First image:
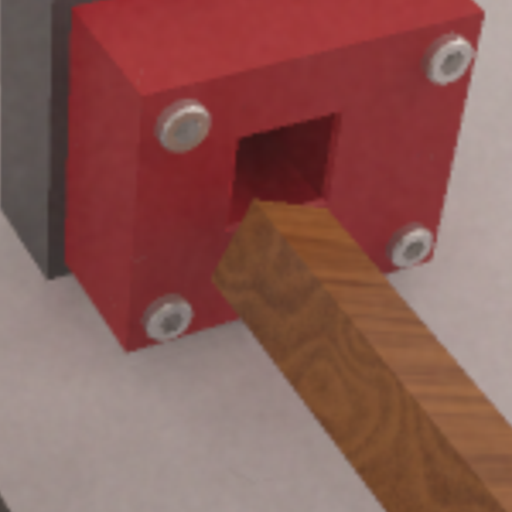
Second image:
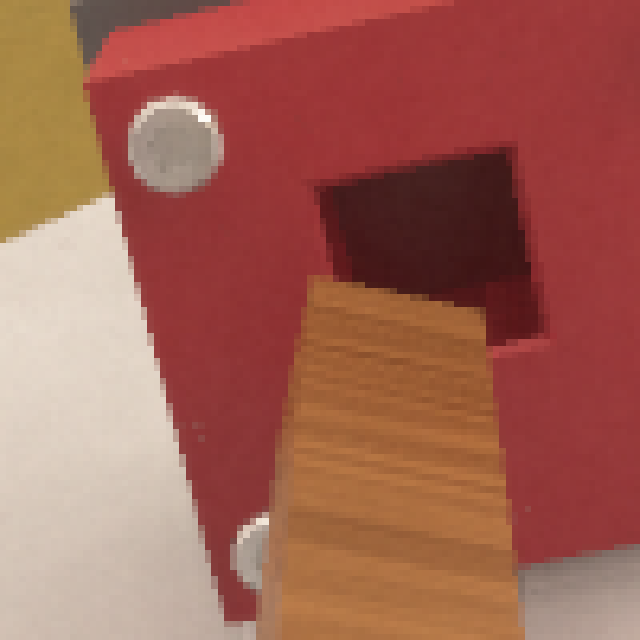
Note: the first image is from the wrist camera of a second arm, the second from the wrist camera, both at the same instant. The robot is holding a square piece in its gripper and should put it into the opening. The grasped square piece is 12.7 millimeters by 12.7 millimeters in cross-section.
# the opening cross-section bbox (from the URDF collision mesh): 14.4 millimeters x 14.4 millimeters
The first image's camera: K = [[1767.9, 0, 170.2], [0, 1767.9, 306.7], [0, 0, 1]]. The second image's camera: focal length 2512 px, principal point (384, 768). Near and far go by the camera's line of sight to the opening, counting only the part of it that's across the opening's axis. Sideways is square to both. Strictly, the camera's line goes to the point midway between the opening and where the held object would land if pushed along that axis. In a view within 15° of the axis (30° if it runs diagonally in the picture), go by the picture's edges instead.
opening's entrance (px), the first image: (283, 172)
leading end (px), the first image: (269, 243)
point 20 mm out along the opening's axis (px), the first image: (361, 265)
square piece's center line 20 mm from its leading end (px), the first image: (347, 341)
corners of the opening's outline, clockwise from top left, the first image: (240, 141), (337, 116), (324, 201), (230, 228)
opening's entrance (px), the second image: (430, 266)
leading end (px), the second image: (379, 376)
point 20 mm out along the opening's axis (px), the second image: (435, 345)
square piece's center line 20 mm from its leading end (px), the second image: (379, 468)
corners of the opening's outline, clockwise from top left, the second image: (314, 191), (507, 150), (543, 338), (356, 377)
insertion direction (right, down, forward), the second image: [0.00, -0.44, 0.90]
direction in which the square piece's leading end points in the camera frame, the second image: [0.00, -0.44, 0.90]
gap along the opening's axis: 6 mm
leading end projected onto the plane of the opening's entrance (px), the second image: (379, 350)
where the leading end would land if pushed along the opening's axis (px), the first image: (245, 214)
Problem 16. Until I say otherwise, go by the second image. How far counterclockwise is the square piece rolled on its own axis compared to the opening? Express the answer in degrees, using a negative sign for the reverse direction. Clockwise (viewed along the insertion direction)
-24
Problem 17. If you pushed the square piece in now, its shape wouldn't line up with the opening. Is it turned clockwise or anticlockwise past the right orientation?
It's turned clockwise past it.
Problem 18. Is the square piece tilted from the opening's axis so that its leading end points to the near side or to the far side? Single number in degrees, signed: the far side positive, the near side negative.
0
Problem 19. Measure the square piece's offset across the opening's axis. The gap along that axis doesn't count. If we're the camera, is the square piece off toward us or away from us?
away from us
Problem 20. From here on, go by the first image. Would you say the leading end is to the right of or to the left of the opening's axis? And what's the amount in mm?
7 mm left
